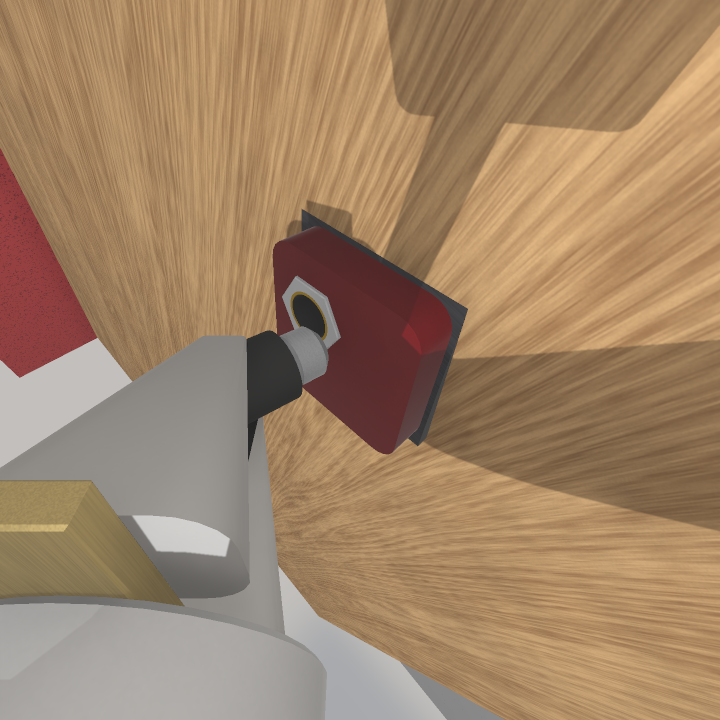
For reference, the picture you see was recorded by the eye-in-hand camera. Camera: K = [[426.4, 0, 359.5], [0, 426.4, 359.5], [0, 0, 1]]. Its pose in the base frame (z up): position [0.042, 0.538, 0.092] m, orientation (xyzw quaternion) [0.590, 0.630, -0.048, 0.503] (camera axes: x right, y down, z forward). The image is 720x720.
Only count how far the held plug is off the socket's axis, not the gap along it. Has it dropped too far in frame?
Yes

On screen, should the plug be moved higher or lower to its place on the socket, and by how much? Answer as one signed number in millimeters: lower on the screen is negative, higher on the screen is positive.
+11.0 mm

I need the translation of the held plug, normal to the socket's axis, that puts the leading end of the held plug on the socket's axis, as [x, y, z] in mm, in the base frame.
[-3.3, -15.4, 0.2]

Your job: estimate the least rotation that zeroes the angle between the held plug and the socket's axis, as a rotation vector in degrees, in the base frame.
[-7, 3, -1]

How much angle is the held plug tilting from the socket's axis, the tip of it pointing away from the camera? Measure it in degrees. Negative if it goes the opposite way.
-4

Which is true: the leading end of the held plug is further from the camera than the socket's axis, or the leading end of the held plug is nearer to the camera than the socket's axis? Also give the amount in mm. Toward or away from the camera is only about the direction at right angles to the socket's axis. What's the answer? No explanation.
11.2 mm nearer

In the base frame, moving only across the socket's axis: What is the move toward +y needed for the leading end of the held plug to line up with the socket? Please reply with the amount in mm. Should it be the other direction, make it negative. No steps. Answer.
-15.4

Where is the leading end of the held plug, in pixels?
[317, 348]

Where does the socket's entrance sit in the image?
[308, 317]

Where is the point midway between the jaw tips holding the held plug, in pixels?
[234, 374]

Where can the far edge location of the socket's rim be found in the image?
[298, 323]

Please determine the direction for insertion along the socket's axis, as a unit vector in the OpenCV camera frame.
[0.68, -0.48, 0.55]

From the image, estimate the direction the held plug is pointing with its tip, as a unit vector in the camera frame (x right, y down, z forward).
[0.77, -0.40, 0.50]

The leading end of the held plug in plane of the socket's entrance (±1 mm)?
No

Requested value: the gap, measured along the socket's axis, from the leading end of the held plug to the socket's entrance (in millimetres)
9.8

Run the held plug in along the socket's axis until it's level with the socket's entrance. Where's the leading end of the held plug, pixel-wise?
[338, 335]

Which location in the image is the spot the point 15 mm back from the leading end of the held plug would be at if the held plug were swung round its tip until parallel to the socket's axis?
[282, 370]
